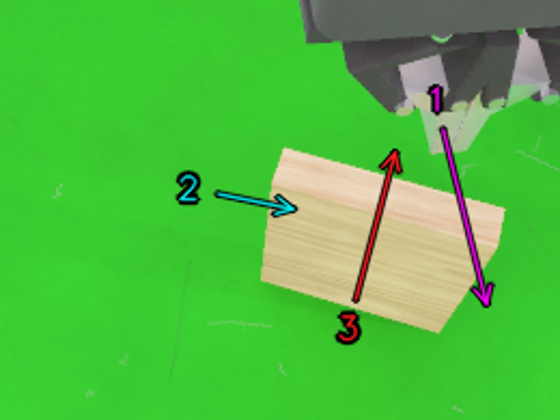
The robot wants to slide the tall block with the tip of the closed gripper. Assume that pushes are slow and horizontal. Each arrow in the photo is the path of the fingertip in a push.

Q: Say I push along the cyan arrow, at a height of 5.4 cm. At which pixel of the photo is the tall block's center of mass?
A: [368, 248]

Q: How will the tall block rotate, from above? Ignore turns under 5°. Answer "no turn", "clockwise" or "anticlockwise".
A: no turn
